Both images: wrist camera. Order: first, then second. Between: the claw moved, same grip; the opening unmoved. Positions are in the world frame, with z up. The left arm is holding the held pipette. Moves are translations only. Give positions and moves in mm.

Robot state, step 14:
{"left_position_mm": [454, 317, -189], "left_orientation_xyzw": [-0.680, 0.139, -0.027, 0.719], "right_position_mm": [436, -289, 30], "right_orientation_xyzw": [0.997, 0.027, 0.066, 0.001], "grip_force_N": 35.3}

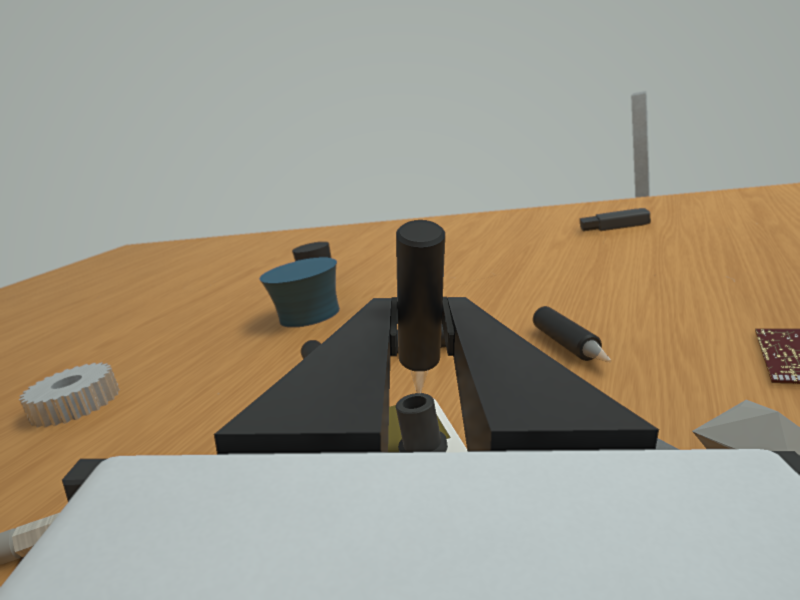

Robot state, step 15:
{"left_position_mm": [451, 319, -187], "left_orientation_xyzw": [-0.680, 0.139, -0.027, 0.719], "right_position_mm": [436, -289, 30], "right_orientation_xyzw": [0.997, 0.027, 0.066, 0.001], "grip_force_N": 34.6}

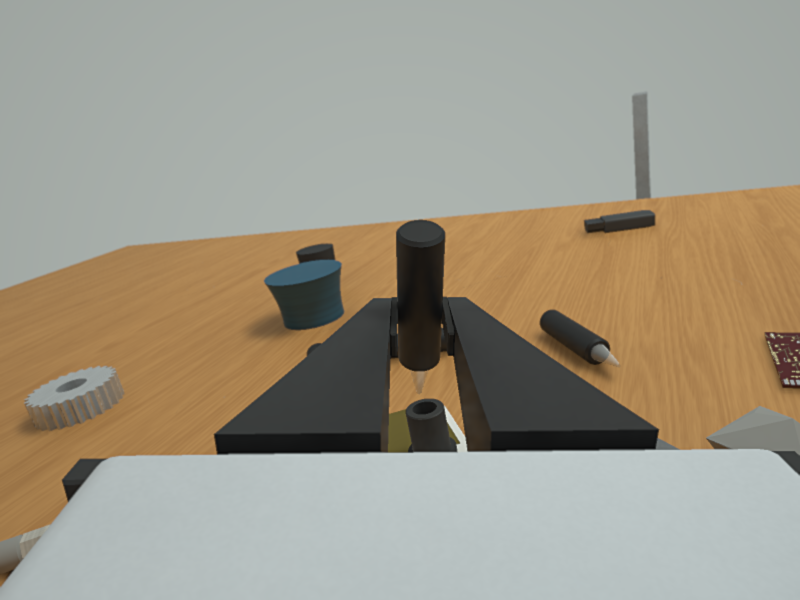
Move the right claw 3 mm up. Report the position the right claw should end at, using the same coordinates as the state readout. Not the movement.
[436, -289, 33]

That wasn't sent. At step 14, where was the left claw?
[454, 317, -189]
